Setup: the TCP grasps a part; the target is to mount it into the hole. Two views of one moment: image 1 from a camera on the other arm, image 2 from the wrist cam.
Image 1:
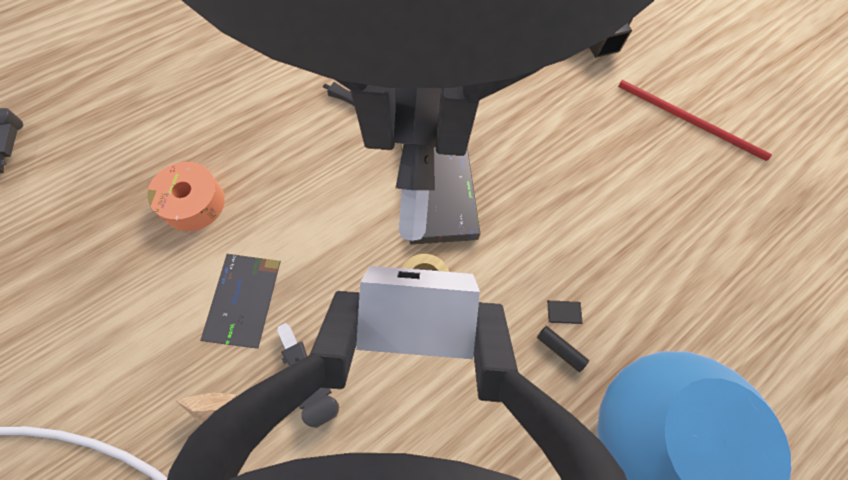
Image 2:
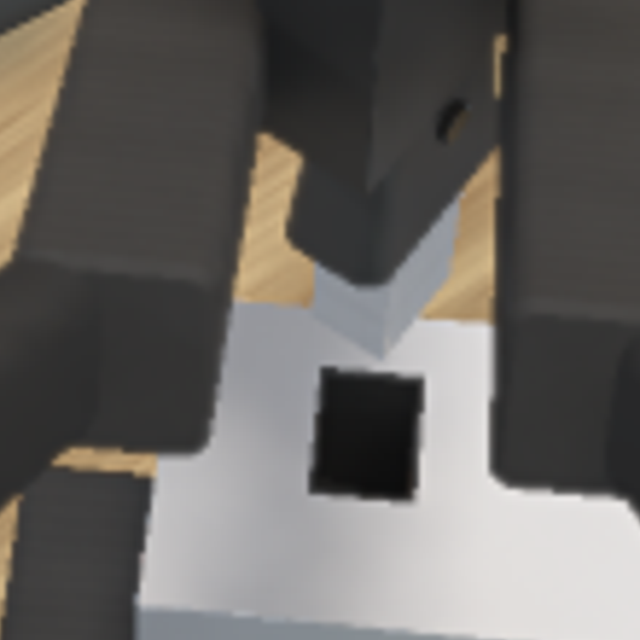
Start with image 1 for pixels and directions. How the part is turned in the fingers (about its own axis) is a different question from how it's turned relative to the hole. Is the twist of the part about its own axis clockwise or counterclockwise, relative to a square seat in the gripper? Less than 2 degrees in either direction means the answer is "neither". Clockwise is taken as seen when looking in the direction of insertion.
Clockwise
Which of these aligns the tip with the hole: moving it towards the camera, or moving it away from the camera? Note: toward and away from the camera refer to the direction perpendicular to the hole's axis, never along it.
Towards
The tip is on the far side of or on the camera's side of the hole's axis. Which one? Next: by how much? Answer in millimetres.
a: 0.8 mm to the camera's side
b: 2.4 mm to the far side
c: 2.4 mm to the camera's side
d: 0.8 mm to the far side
b
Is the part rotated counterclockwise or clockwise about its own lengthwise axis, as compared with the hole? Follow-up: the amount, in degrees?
Clockwise, 30 degrees
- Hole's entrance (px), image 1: (408, 275)
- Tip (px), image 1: (411, 238)
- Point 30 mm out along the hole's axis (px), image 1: (416, 176)
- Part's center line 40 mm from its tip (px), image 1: (422, 105)
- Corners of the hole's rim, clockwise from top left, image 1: (399, 271), (419, 272), (418, 279), (397, 277)
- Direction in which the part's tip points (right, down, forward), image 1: [-0.08, 0.98, 0.16]
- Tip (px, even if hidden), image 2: (378, 314)
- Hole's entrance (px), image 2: (367, 434)
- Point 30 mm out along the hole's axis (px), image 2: (395, 180)
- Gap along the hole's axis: 10.9 mm
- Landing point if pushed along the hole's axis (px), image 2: (369, 399)
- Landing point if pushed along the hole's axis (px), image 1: (409, 273)
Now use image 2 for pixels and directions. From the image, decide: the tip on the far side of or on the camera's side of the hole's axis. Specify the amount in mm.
Far side, 2.4 mm
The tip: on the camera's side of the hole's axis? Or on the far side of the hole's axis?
Far side
